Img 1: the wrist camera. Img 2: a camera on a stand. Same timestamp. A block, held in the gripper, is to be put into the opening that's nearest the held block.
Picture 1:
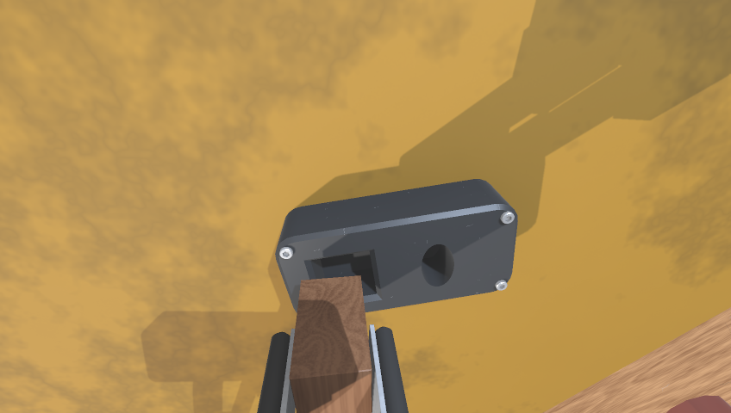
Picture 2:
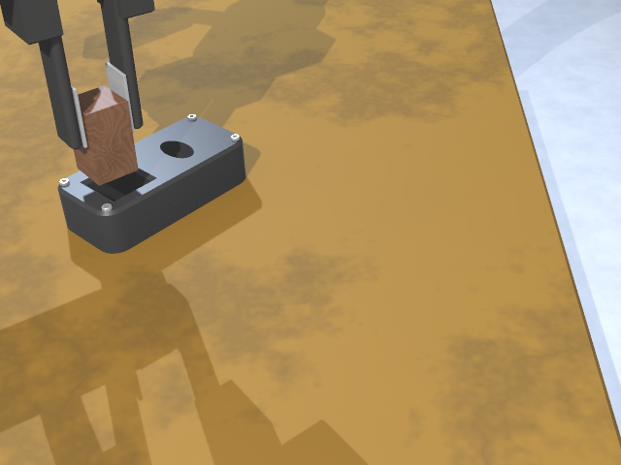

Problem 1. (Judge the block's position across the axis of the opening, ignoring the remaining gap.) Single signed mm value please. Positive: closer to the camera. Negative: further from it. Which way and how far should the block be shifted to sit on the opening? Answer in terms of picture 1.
1.0

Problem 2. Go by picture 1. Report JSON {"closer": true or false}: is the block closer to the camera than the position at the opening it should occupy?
{"closer": false}

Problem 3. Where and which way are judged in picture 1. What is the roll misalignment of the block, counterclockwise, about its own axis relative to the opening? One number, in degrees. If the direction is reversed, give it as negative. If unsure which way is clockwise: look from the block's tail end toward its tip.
-7

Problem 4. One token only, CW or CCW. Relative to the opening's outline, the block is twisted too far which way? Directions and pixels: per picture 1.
CW
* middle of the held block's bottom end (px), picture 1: (333, 299)
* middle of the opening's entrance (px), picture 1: (345, 281)
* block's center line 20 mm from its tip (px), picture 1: (333, 343)
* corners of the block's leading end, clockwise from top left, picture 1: (301, 279), (360, 275), (362, 316), (307, 321)
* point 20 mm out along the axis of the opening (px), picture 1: (345, 320)
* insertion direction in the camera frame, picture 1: [-0.09, -0.49, 0.87]
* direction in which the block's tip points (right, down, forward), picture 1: [-0.11, -0.49, 0.87]
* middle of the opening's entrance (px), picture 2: (118, 180)
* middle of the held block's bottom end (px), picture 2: (107, 169)
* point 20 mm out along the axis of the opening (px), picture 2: (111, 145)
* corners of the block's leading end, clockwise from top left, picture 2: (77, 168), (116, 153), (138, 170), (99, 186)
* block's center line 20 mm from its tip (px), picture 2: (101, 133)
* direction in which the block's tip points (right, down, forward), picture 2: [0.02, 0.82, 0.58]
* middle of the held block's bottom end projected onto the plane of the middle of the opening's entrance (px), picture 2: (110, 184)
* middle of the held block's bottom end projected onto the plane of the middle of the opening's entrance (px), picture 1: (333, 283)
